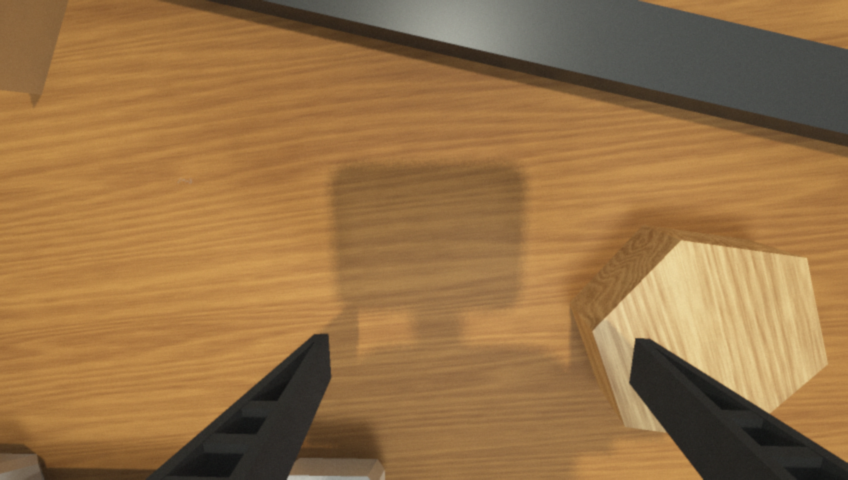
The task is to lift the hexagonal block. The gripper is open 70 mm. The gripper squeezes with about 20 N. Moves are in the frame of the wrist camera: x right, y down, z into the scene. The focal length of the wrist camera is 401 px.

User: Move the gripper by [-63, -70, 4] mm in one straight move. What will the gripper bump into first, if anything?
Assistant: Nothing

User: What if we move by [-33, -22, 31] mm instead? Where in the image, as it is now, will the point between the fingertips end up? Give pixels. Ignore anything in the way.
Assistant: [358, 258]

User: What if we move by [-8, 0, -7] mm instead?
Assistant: [446, 368]

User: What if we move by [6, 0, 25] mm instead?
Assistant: [486, 333]

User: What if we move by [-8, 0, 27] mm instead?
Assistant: [441, 332]

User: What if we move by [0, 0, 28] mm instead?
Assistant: [466, 330]

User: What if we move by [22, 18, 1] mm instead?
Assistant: [572, 436]
